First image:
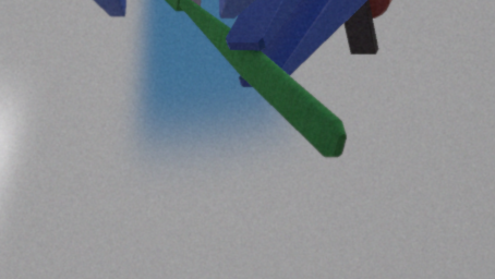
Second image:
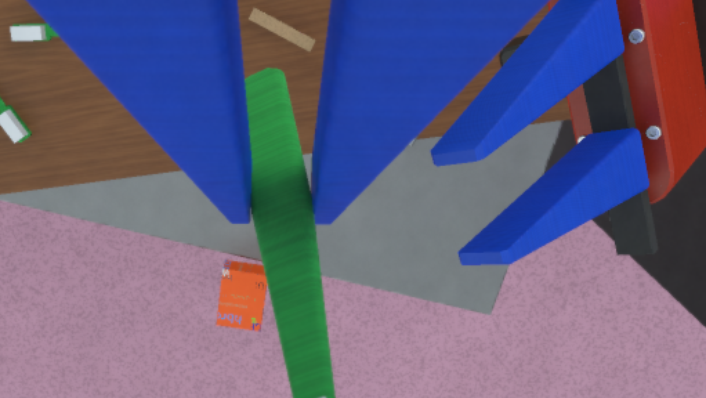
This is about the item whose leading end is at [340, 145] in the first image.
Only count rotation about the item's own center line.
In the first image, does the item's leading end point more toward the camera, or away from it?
Toward
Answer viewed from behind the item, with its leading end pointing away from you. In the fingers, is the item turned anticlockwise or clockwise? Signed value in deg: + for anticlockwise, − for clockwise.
24
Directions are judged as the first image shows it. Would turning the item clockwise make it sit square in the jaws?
No
